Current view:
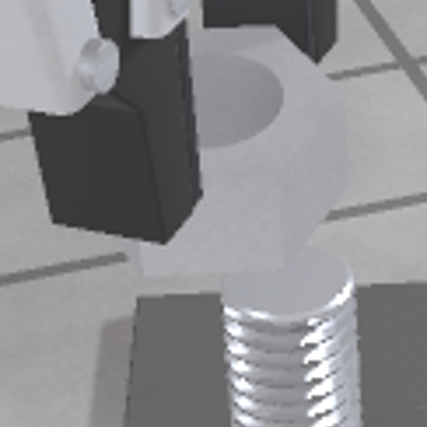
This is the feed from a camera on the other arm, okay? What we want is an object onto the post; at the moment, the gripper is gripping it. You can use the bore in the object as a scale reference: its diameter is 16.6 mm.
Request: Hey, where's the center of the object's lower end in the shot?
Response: (215, 196)
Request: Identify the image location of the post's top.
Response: (286, 278)
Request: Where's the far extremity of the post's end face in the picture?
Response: (283, 244)
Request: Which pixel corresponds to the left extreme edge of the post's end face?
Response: (224, 283)
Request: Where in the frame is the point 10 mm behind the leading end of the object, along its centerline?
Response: (208, 126)
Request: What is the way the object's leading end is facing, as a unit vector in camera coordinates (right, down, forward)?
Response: [0.06, 0.76, 0.65]
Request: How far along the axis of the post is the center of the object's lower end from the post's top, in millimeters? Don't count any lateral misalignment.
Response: 13 mm
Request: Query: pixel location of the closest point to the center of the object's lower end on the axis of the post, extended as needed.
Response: (279, 180)
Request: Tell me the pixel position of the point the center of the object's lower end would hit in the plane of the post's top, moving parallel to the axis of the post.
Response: (224, 295)
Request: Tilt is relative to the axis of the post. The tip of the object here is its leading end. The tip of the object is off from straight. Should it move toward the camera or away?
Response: toward
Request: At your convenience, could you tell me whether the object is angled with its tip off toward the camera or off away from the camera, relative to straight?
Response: Away
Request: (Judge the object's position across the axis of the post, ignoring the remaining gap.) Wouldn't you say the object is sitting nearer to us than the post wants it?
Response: Yes
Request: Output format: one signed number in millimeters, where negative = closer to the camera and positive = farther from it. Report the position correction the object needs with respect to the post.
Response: 2
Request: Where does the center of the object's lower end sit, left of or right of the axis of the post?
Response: Left
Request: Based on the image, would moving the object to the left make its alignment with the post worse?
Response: Yes
